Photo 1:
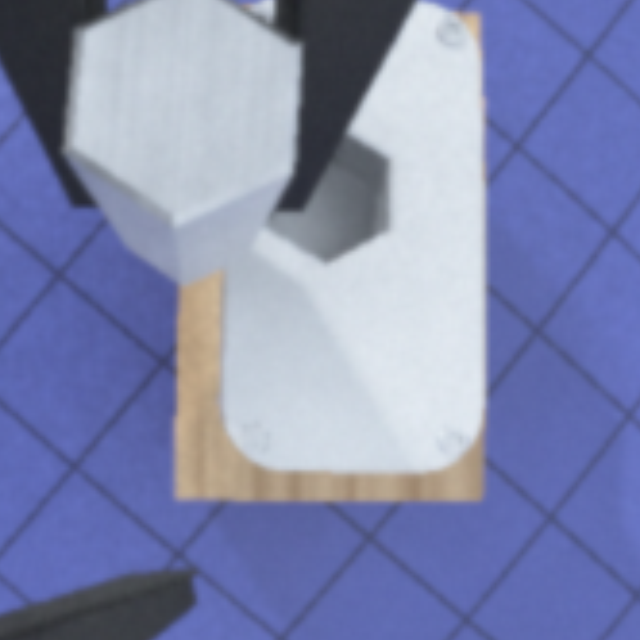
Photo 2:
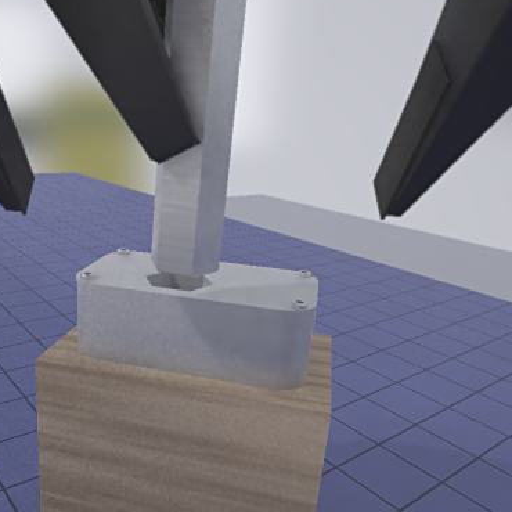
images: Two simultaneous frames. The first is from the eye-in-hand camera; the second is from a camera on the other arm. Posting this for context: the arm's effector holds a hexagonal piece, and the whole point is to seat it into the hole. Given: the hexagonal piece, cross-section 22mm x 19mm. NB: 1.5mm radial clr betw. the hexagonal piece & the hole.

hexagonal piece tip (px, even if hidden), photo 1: (189, 219)
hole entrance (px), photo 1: (327, 191)
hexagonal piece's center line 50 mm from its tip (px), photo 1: (187, 169)
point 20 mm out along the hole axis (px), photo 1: (344, 169)
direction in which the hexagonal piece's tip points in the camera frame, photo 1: [0.04, 0.01, 1.00]
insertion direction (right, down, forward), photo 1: [0.03, 0.04, 1.00]
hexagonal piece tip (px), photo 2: (184, 266)
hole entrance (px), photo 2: (179, 278)
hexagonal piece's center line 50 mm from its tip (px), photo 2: (197, 95)
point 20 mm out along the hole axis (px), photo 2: (182, 224)
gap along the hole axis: 12.0 mm
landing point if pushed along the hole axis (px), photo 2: (182, 303)
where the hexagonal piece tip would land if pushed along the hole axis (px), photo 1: (189, 229)

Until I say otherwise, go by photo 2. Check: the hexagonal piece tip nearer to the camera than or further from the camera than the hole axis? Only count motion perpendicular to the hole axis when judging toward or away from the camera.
nearer

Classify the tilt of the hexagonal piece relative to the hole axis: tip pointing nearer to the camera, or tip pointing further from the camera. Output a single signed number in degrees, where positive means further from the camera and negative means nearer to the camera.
1

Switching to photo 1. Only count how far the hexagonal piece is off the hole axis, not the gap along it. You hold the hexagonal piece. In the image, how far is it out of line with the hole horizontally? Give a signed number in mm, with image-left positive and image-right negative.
+24.1 mm

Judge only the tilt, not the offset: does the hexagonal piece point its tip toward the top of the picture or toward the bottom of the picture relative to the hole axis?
up
